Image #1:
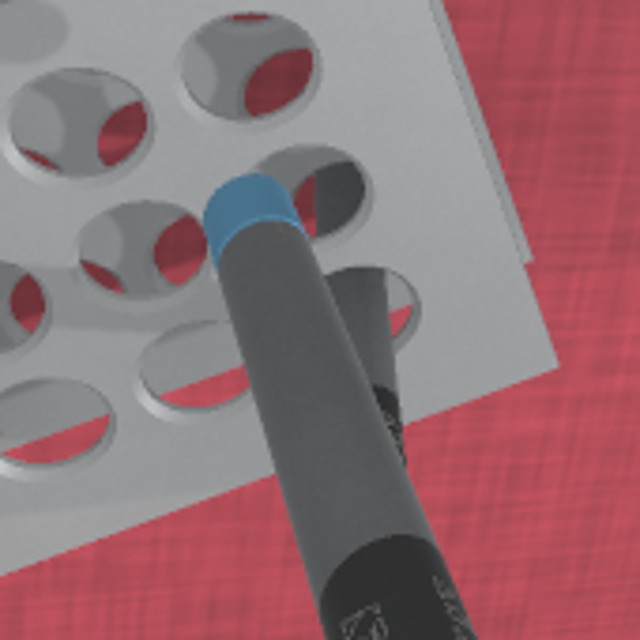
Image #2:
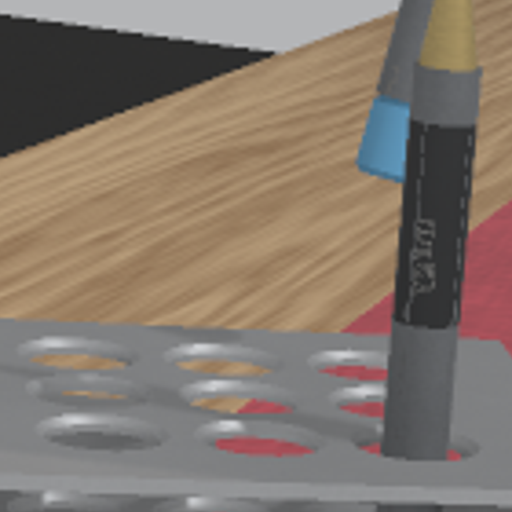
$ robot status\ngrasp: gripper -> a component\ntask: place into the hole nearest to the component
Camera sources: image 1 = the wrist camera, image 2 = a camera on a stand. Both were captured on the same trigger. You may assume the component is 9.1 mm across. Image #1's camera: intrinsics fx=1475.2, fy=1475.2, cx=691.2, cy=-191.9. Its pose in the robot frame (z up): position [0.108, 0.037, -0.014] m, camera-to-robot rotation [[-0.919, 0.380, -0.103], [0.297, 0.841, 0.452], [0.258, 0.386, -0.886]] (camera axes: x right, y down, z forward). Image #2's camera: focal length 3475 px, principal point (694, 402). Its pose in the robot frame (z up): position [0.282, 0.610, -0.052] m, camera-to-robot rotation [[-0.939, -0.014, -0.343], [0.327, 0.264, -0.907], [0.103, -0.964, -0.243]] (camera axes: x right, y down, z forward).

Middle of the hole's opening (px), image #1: (248, 73)
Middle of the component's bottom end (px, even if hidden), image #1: (246, 209)
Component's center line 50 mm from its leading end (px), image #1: (352, 505)
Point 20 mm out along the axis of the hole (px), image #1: (247, 171)
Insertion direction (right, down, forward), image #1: [-0.26, -0.39, 0.89]
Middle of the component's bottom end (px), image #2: (383, 177)
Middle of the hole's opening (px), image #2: (367, 365)
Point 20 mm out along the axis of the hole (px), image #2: (378, 232)
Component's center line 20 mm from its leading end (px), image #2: (421, 44)
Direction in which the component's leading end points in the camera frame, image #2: [-0.28, 0.96, 0.08]
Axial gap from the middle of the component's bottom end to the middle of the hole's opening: 28 mm
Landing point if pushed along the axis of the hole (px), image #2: (368, 364)
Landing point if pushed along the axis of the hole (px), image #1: (248, 67)
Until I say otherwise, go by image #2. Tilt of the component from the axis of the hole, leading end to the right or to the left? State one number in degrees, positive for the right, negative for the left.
-11
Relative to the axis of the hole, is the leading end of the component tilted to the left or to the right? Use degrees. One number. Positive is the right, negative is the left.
-11
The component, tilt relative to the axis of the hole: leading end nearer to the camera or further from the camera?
Nearer
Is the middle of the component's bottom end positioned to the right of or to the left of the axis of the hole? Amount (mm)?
0 mm
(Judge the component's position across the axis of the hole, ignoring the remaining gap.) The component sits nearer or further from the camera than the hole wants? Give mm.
Further, 1 mm.
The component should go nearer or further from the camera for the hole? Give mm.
Nearer, 1 mm.
